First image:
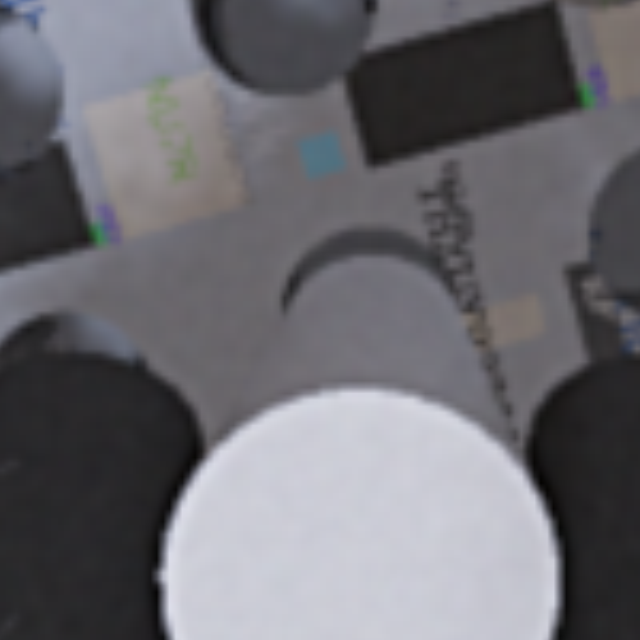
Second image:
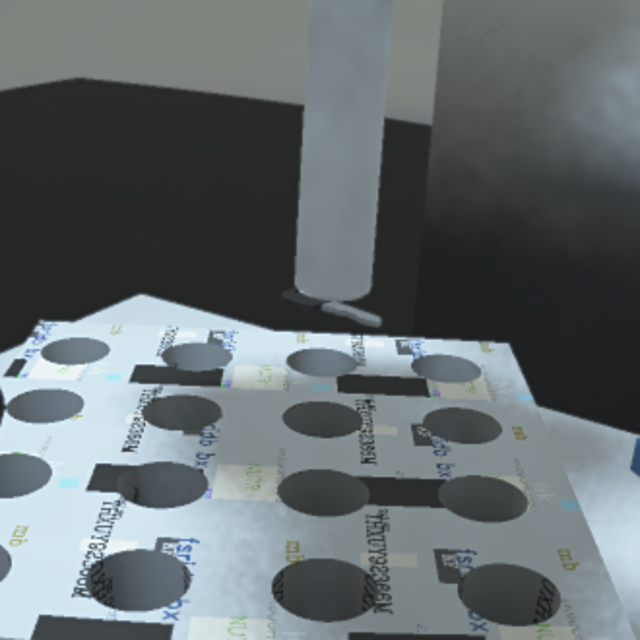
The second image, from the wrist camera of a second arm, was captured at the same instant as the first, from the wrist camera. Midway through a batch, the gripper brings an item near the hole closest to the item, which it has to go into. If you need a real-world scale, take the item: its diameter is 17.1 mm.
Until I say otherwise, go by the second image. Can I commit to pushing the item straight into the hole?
Yes. It's lined up and straight, so slide it straight in.

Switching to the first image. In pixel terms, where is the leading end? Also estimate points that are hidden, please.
[372, 350]

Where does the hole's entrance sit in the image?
[370, 317]

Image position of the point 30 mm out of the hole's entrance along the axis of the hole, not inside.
[368, 348]

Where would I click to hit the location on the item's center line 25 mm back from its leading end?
[371, 385]

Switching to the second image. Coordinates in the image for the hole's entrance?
[322, 418]

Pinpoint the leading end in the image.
[332, 289]

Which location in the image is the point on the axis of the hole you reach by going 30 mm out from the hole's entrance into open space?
[330, 300]

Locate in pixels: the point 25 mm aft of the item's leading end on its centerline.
[339, 181]

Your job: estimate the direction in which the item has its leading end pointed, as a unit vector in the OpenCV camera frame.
[-0.07, 0.90, 0.43]

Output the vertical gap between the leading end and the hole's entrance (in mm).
32.7

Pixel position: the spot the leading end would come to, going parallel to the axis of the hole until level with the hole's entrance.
[324, 418]

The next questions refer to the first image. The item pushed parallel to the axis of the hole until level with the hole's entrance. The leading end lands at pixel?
[374, 316]
